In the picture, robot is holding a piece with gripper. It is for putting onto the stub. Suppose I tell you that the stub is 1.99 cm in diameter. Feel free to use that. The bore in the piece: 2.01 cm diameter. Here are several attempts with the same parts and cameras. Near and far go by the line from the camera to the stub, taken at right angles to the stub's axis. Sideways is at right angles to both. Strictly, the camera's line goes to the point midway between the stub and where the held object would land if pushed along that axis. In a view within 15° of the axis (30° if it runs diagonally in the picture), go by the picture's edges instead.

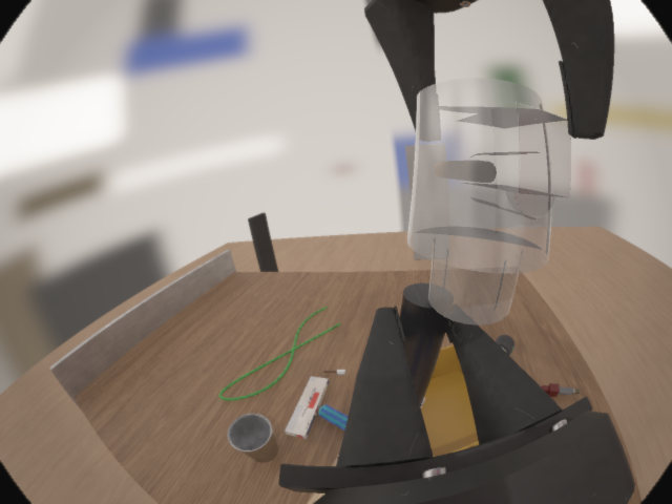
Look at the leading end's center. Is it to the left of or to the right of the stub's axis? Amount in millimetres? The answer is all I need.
15.4 mm right

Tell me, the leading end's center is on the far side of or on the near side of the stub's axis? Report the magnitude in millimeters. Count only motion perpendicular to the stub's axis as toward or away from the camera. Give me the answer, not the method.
4.9 mm to the near side
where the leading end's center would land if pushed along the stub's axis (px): (467, 309)

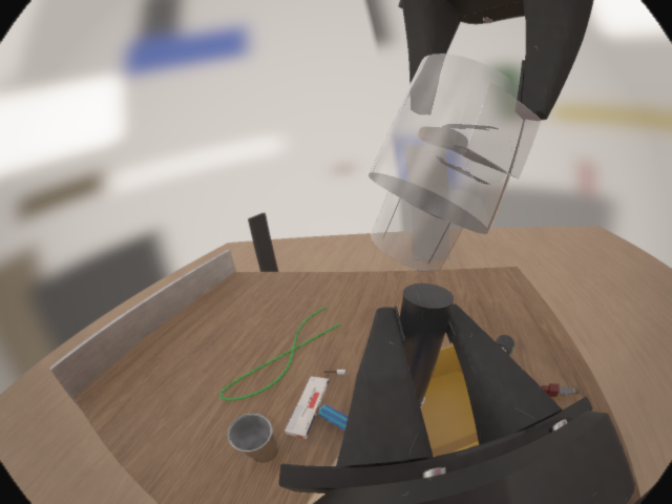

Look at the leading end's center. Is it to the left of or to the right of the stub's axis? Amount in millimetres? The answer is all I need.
10.5 mm left

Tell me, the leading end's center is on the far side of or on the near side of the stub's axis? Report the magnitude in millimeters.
4.1 mm to the far side
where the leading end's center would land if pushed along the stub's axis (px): (402, 286)

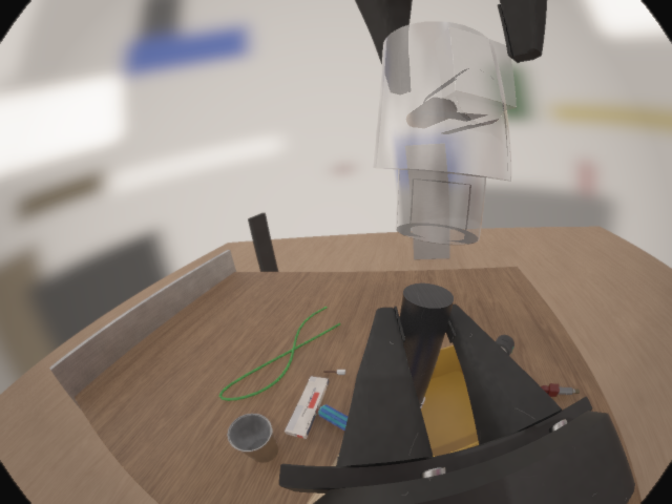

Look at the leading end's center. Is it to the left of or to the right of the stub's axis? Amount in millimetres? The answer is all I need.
0.0 mm

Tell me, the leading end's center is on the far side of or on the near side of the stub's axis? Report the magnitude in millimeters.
0.0 mm
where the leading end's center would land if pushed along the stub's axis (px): (428, 294)

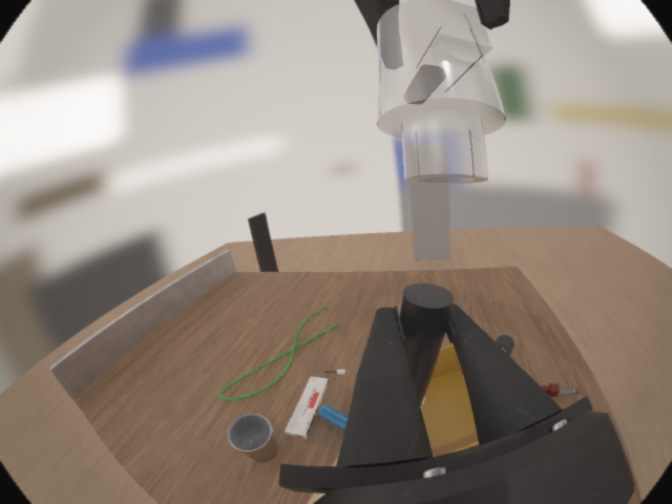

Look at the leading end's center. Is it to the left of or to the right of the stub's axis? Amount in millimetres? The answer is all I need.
1.6 mm right

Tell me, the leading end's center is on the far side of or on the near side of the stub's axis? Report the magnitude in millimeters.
4.5 mm to the far side
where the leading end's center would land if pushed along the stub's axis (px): (433, 290)

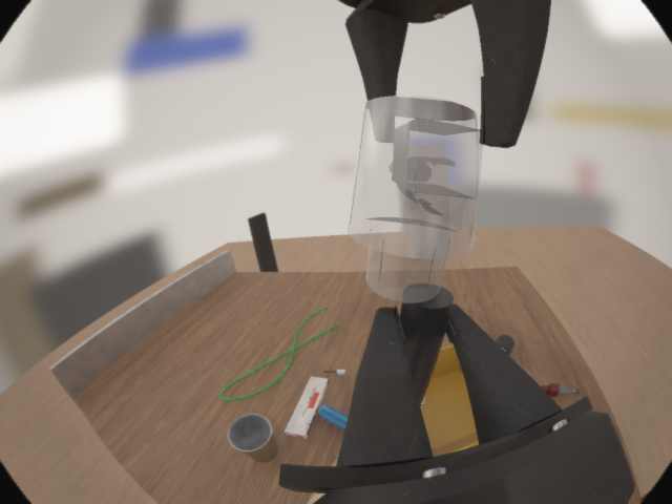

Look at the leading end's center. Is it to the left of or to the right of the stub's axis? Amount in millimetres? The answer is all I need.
10.6 mm left

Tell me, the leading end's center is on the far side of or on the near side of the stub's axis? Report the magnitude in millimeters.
5.1 mm to the far side
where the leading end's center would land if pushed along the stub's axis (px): (402, 285)

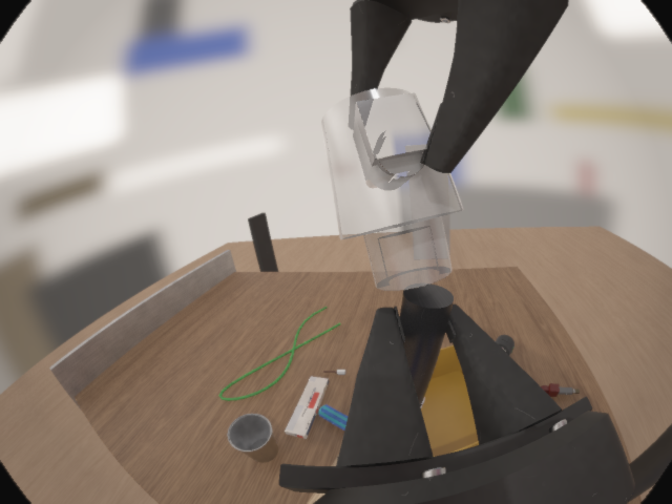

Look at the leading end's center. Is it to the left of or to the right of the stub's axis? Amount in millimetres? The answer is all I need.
6.7 mm left

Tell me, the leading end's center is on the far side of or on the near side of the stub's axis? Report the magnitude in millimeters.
1.5 mm to the far side
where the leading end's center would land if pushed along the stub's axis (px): (412, 290)

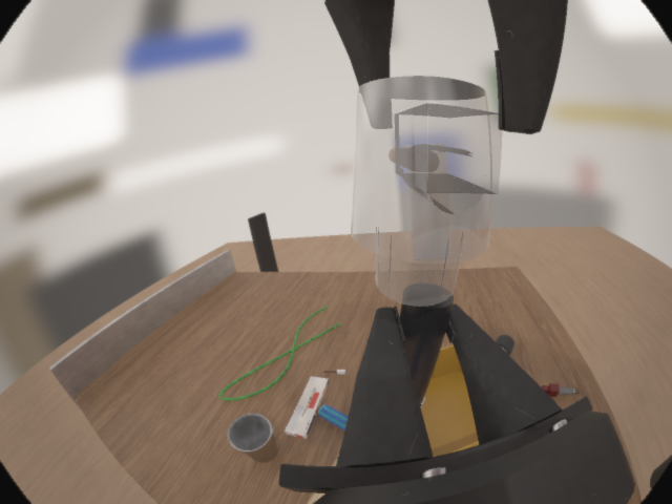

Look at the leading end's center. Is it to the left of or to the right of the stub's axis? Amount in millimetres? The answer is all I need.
5.8 mm left
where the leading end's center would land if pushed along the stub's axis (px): (413, 293)

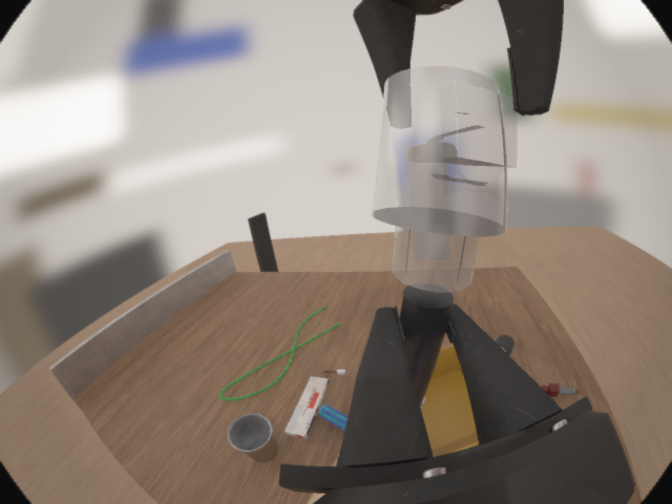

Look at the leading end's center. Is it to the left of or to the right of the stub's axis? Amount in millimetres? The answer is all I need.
0.0 mm

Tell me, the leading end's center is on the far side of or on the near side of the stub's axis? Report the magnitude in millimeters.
0.0 mm
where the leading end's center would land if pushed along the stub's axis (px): (428, 294)
